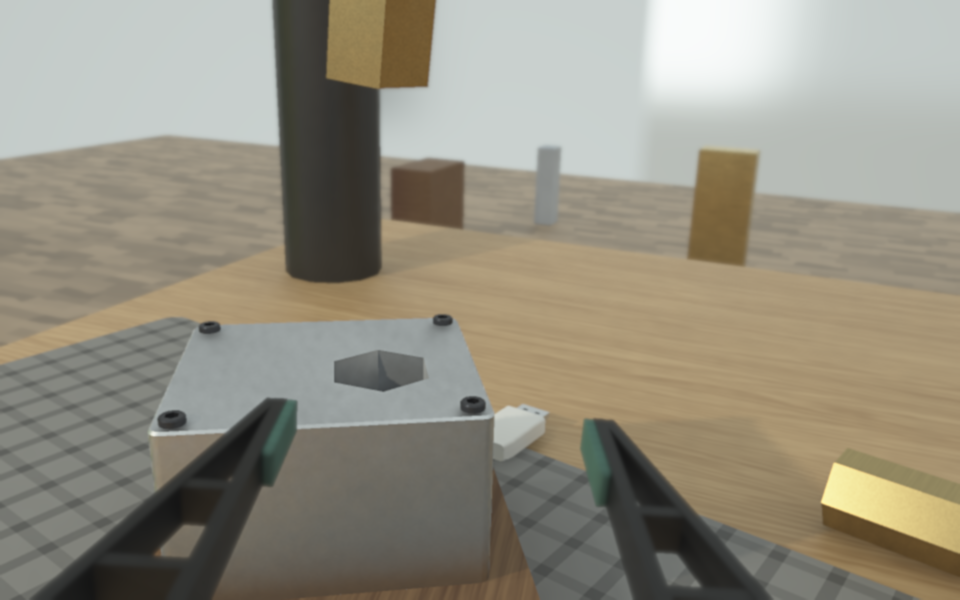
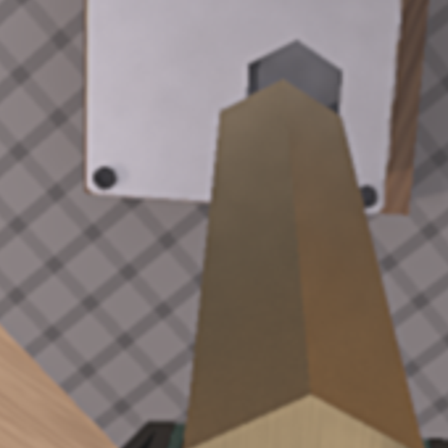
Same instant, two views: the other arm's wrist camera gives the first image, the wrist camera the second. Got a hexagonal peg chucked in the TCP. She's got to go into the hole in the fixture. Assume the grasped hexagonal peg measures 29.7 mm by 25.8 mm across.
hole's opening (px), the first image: (380, 369)
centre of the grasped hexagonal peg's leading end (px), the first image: (376, 76)
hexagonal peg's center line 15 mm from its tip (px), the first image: (380, 17)
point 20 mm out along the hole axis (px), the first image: (379, 305)
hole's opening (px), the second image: (293, 94)
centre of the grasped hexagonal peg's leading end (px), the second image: (279, 147)
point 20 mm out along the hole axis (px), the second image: (291, 104)
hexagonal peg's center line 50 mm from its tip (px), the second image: (285, 239)
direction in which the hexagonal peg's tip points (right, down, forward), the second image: [-0.08, -0.43, 0.90]
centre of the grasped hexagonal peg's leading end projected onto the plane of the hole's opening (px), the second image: (294, 94)
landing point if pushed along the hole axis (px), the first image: (380, 369)
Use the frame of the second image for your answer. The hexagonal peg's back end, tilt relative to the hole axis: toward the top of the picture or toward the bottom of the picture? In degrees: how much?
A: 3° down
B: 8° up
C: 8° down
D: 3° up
C
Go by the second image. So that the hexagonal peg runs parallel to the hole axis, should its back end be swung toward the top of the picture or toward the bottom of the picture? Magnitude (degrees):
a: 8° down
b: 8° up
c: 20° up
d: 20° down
b
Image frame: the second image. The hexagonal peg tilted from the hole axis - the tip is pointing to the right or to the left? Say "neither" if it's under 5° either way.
neither
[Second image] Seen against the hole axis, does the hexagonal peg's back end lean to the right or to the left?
right
